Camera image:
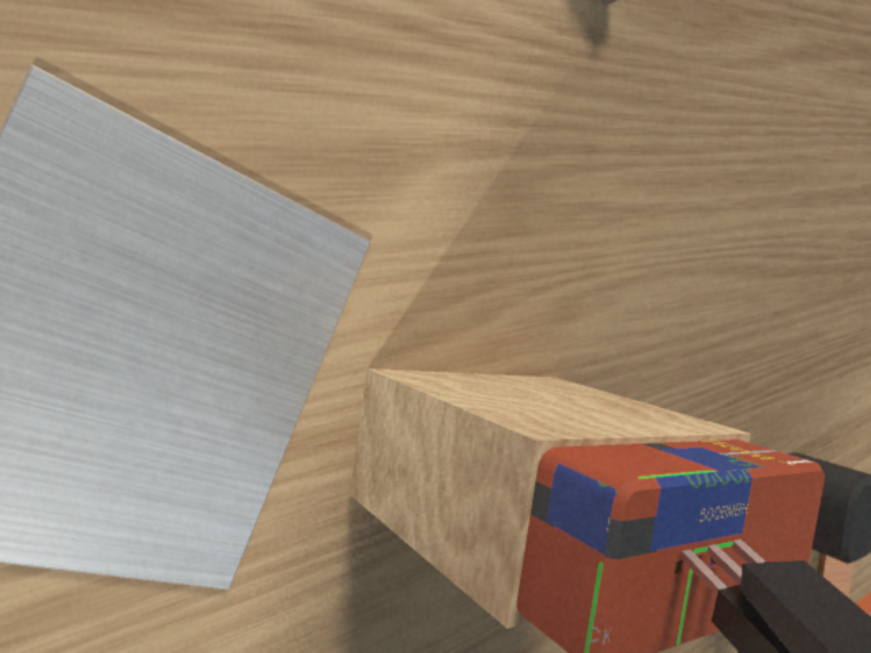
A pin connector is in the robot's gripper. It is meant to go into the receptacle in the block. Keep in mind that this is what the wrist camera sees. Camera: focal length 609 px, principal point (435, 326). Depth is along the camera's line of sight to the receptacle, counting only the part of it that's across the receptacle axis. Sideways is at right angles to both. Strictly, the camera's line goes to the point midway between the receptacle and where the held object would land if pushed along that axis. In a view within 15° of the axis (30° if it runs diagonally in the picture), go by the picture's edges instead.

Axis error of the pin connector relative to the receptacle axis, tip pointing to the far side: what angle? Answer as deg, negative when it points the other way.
+9

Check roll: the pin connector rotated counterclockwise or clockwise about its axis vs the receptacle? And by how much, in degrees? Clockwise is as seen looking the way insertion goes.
13 deg counterclockwise

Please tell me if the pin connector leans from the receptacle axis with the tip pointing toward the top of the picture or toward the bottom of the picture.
Up
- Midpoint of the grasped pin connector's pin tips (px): (711, 548)
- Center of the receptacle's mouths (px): (697, 564)
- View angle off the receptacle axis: 62 deg
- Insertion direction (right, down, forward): [-0.54, -0.13, 0.83]
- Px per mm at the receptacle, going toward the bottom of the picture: 5.9
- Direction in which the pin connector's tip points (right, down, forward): [-0.28, -0.33, 0.90]
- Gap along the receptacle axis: 2.0 mm
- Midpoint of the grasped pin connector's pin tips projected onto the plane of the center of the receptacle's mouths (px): (700, 543)
